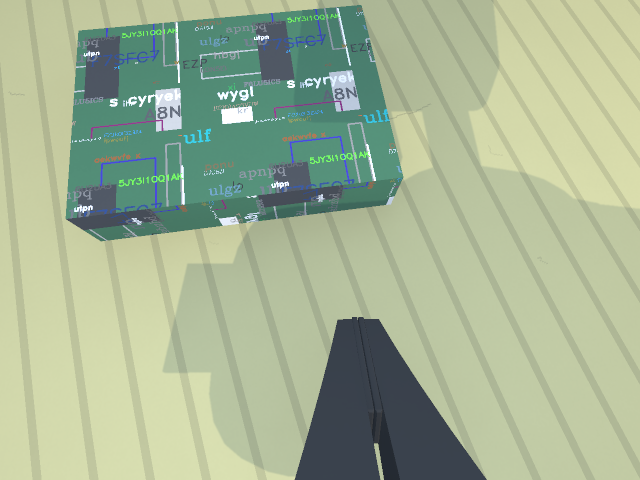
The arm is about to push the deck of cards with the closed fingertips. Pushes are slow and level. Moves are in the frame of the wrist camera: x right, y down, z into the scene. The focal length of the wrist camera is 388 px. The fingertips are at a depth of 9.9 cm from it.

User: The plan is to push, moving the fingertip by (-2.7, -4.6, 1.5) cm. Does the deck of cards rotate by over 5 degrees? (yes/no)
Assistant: no

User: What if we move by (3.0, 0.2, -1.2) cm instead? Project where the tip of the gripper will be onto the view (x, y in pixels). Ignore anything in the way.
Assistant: (497, 354)
